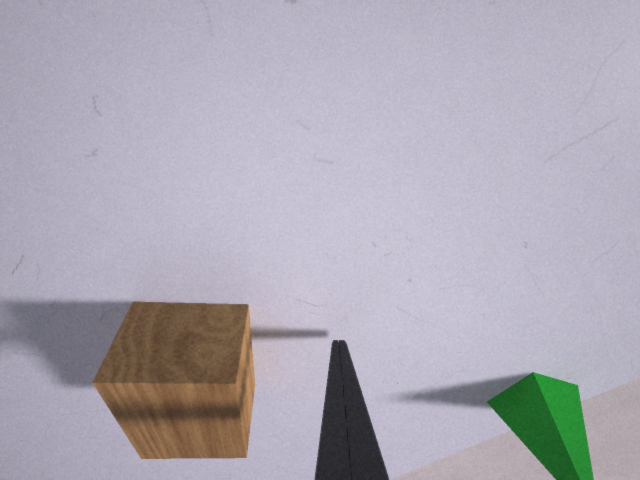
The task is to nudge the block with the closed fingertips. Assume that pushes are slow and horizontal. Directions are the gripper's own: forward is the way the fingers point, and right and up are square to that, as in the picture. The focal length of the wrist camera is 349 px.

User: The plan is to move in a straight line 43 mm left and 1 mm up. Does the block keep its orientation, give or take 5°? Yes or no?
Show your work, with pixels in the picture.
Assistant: The push goes from (338, 342) to (224, 343).
In the picture, it goes mostly left.
The center of mass is at (193, 384). Projected to the push's height, it's at (199, 358).
The push's line passes above the center of mass.
Pushing left, above the center of mass, turns it counterclockwise.
Answer: No

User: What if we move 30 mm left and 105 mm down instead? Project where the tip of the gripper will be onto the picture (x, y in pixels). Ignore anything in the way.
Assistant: (279, 453)
